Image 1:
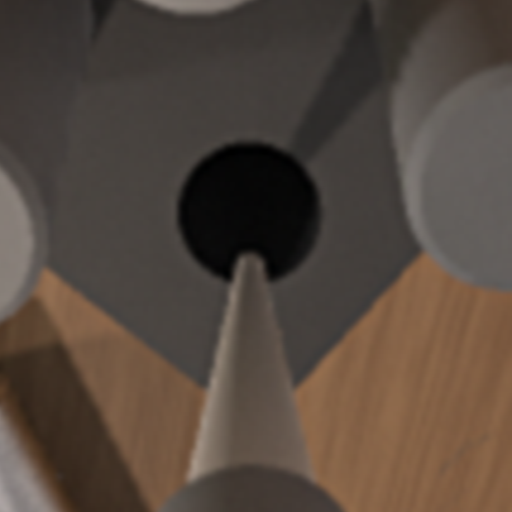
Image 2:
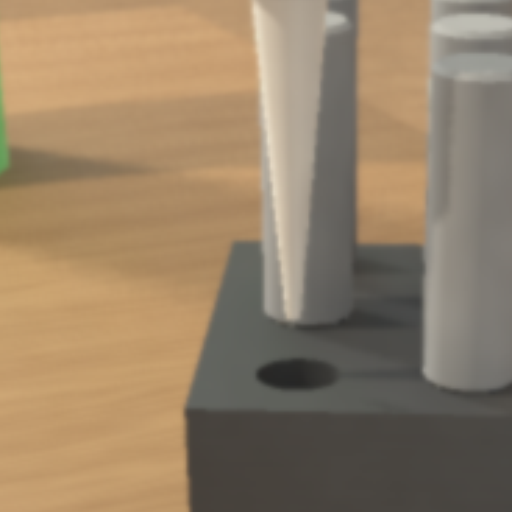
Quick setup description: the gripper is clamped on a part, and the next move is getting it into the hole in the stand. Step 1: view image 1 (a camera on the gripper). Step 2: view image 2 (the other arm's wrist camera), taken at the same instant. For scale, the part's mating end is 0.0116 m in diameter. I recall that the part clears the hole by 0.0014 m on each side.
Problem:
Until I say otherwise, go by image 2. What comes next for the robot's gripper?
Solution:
It's lined up and straight, so push it straight in.
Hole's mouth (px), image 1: (249, 215)
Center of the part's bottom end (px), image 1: (250, 266)
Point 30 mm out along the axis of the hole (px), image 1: (250, 351)
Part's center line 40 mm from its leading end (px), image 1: (251, 476)
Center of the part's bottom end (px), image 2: (293, 317)
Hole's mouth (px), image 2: (298, 374)
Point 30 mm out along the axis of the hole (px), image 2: (296, 196)
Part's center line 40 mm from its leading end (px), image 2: (290, 65)
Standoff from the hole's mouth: 10.1 mm
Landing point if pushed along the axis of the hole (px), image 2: (294, 375)
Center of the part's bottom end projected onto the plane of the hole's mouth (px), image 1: (249, 224)
